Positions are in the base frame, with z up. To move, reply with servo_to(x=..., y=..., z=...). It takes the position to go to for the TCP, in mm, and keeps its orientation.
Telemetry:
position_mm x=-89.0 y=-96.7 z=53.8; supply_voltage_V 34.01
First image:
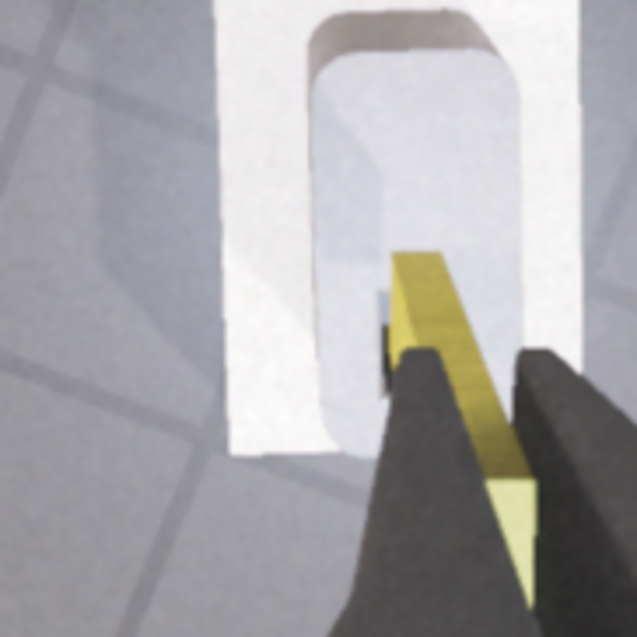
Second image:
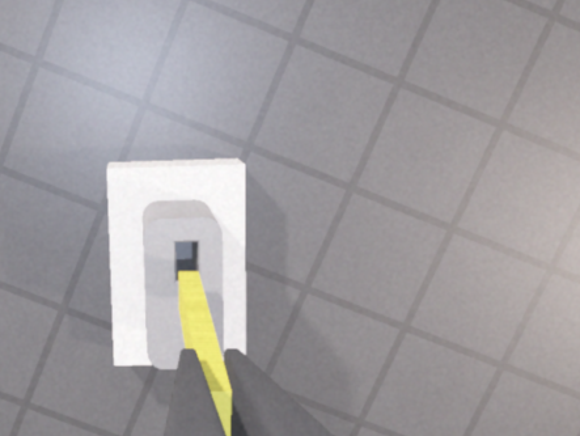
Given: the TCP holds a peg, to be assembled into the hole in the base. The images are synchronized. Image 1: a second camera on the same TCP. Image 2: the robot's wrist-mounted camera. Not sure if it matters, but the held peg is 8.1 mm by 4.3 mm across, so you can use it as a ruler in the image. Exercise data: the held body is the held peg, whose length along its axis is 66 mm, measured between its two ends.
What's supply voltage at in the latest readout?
34.01 V
